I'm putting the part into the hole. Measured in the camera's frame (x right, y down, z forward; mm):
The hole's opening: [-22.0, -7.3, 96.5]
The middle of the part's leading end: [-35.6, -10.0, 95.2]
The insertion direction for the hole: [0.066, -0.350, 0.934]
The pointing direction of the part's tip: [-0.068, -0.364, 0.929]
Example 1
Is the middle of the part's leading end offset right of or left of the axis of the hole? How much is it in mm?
left, 14 mm
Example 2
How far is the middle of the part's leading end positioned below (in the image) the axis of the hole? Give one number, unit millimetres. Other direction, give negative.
-3
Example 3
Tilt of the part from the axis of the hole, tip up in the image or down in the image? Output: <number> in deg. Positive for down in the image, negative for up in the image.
-1
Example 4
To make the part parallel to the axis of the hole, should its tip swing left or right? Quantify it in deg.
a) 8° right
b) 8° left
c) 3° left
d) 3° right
a
